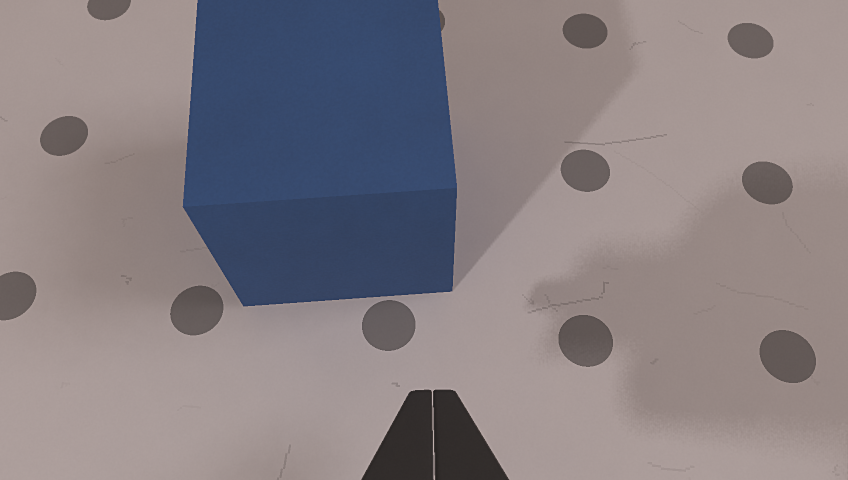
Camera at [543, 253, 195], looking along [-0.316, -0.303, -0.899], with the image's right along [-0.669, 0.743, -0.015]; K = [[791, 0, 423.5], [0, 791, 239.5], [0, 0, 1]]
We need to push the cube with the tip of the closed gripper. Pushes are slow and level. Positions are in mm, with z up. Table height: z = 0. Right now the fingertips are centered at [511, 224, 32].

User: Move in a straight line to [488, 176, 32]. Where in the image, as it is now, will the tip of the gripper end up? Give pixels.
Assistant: [348, 192]

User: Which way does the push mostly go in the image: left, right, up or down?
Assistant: up

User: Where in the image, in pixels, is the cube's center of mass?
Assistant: [333, 154]

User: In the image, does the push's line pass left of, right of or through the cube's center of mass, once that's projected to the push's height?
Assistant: Through it

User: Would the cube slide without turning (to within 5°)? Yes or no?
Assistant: Yes
